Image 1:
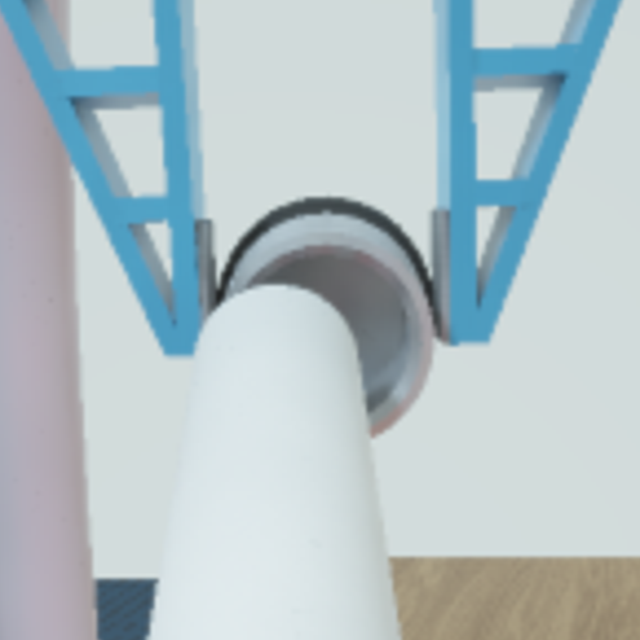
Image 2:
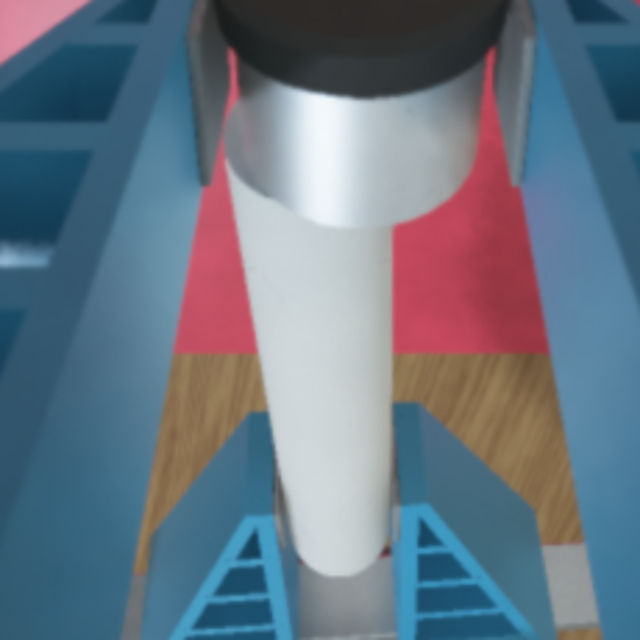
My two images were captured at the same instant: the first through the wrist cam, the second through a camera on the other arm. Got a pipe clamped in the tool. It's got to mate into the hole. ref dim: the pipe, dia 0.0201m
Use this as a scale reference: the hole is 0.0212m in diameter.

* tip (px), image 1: x=276, y=366
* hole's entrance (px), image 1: x=325, y=344
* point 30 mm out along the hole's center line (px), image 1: x=325, y=400
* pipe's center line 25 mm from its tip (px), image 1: x=275, y=436
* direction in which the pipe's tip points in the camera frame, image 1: [-0.01, -0.48, 0.87]
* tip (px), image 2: x=308, y=130
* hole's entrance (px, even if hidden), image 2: x=360, y=130
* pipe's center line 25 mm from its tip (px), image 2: x=318, y=248
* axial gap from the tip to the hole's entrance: 2.2 mm
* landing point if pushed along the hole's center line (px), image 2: x=308, y=117
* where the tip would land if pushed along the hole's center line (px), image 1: x=276, y=362
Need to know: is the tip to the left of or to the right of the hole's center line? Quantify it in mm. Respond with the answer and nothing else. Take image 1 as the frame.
5.9 mm left
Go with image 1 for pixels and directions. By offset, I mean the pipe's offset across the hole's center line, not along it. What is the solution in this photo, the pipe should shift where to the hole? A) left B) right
B
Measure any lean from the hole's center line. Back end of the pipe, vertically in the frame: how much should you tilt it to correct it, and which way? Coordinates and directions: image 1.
5°, up
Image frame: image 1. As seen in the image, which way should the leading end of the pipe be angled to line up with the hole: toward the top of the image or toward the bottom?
bottom
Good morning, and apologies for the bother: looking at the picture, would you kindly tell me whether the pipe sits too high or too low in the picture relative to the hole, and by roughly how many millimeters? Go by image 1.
Too low, by 2.3 mm
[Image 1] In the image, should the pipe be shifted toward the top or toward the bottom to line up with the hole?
Toward the top
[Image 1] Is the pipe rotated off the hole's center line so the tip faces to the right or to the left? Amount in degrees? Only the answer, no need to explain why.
2 degrees left
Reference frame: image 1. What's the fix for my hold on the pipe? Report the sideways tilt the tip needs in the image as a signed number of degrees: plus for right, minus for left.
2°
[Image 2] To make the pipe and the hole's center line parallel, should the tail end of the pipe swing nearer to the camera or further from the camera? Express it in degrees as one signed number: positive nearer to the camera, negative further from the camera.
5
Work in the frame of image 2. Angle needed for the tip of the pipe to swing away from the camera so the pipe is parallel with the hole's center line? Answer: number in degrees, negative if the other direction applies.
5
